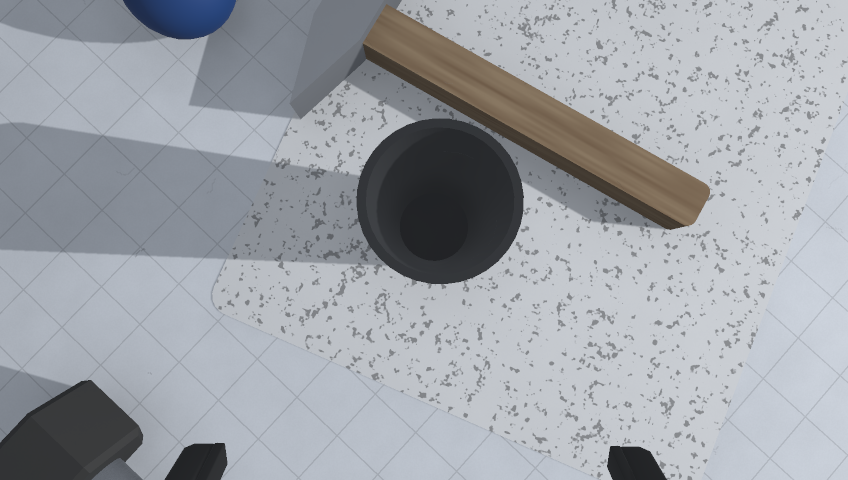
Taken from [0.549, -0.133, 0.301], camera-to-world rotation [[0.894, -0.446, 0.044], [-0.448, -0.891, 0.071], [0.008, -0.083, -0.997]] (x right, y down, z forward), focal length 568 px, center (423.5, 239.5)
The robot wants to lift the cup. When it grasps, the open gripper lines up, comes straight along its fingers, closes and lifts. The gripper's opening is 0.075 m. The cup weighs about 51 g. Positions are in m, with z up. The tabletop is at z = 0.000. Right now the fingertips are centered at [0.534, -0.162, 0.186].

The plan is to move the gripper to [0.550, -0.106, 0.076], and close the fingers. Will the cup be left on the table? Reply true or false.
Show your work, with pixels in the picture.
Open fingertips: [297, 225] and [485, 227]
Their height above the table: 0.076 m
Way in: a finger hits the cup at [495, 251].
Answer: true

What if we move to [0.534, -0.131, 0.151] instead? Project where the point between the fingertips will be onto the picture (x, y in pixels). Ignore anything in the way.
[365, 304]
